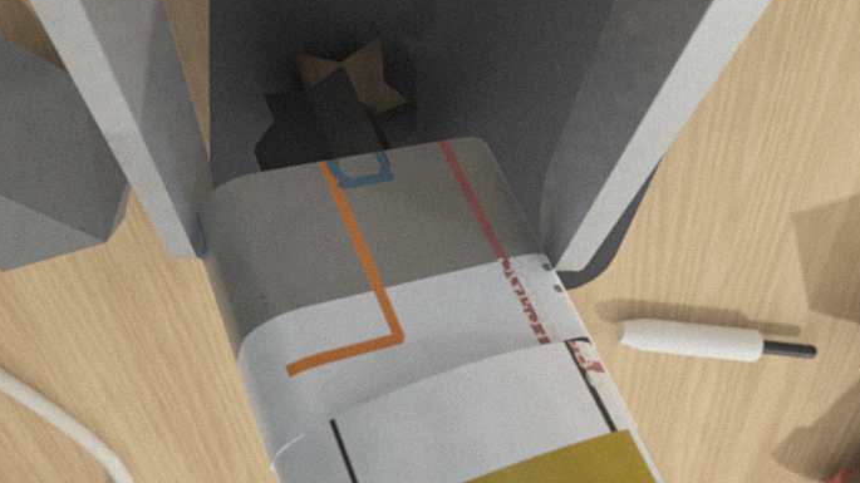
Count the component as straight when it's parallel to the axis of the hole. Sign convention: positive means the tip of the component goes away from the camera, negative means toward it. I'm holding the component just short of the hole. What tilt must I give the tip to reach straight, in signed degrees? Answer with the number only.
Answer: 22.8
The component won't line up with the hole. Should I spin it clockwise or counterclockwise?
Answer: Spin it 2.6° counterclockwise.
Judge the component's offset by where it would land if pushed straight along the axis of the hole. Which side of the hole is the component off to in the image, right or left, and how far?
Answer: Left, 7.6 mm
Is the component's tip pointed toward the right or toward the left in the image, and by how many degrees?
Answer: Toward the left, 24.2°
